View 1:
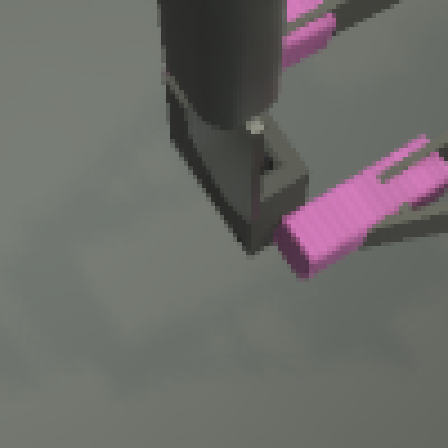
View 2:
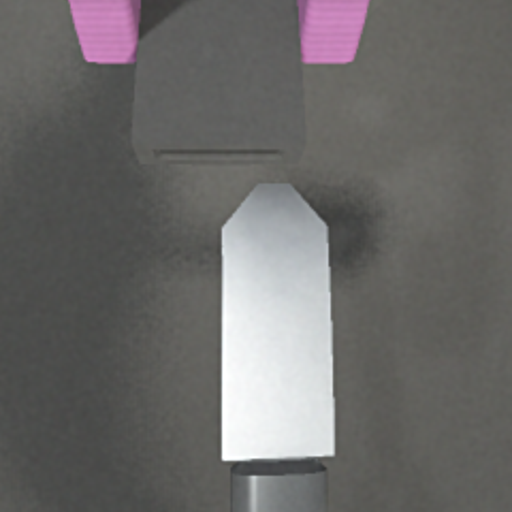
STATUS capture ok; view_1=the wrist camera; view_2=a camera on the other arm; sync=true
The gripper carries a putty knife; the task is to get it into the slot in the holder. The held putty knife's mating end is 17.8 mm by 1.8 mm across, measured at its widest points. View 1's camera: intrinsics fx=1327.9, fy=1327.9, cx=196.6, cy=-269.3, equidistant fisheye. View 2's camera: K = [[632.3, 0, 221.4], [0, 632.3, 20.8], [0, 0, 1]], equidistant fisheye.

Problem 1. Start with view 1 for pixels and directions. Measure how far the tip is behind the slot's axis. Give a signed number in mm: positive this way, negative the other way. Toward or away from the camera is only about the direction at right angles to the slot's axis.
-12

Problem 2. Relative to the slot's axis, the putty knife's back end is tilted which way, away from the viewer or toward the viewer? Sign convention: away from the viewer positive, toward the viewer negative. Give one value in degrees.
0

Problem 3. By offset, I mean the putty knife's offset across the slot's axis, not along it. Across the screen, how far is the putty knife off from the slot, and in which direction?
2 mm to the left
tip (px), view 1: (223, 190)
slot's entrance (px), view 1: (235, 123)
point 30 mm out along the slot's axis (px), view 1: (236, 51)
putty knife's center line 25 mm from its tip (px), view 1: (222, 137)
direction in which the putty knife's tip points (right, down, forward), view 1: [0.02, 0.61, 0.79]
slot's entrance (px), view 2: (219, 155)
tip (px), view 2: (273, 183)
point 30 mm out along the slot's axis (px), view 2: (218, 340)
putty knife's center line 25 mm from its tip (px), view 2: (276, 326)
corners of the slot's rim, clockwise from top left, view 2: (158, 151), (279, 151), (277, 157), (160, 157)
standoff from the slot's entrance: 3 mm
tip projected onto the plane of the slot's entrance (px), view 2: (273, 169)
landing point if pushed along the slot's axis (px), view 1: (223, 195)

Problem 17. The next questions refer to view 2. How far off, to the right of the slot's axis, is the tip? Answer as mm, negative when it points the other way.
9

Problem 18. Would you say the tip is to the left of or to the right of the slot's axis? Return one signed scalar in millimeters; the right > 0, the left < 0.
9
